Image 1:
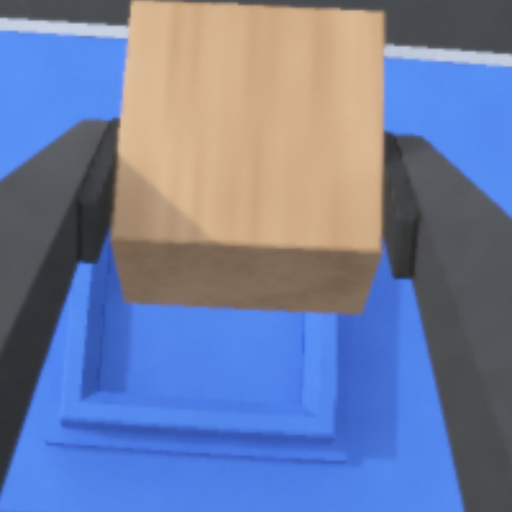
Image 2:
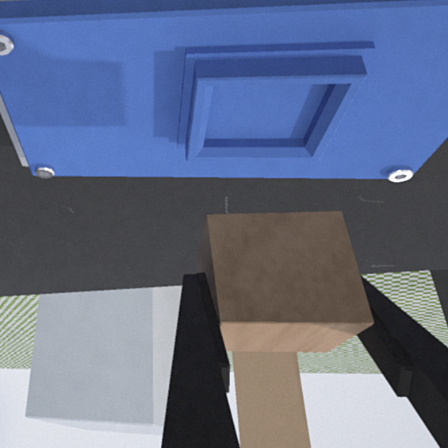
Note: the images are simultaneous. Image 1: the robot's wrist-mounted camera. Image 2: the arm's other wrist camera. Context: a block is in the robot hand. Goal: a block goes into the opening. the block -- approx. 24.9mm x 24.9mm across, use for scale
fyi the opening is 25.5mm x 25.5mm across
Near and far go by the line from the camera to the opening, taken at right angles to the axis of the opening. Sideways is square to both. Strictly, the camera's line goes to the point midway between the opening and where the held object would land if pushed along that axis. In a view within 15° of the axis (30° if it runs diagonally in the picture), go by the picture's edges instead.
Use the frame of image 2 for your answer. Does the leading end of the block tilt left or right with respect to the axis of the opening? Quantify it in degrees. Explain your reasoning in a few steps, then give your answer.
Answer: Leading end at (260, 236)
20 mm back along its center line: (278, 334)
If it were straight, that would be at (273, 334)
The difference has a component of 5.2 px right
At about 5.59 px/mm, that's 5.2 / 5.59 = 0.9 mm
Its tail end leans asin(0.9 / 20) = 3° that way, so its leading end points left
So: left, 3°
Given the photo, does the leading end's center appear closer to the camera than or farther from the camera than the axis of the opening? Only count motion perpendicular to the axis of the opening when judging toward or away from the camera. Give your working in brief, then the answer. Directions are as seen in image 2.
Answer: Image 2: leading end at (260, 236), opening at (263, 125)
Image 1: leading end at (248, 199), opening at (206, 296)
Let g be the gap along the axis, d the offset away from image 2's camera, and s the offset to the right in image 2
s ≈ -4.0 mm
In image 2 it looks 23.5 mm out along the axis: 0.83 g + 0.56 d + 0.01 s = 23.5
In image 1 it looks 10.9 mm out along the axis: 0.29 g + 0.91 d - 0.3 s = 10.9
Solving: g = 27.0 mm, d = 2.1 mm
So: farther
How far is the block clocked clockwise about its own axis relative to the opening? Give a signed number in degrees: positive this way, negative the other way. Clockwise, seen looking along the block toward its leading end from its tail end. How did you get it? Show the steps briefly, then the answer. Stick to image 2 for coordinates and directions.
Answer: Across its leading end, its midline runs from (200, 237) to (321, 235)
Matched to the opening, that would run from (200, 237) to (321, 235)
So it's rolled about 0°
So: 0
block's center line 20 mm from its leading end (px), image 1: (252, 123)
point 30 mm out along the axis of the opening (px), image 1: (216, 214)
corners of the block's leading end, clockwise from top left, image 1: (142, 89), (365, 100), (361, 315), (124, 303)
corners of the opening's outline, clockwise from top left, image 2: (214, 91), (338, 89), (306, 153), (203, 153)
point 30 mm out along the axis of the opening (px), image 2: (282, 244)
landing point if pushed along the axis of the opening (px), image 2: (246, 132)
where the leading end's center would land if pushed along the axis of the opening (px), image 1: (234, 275)
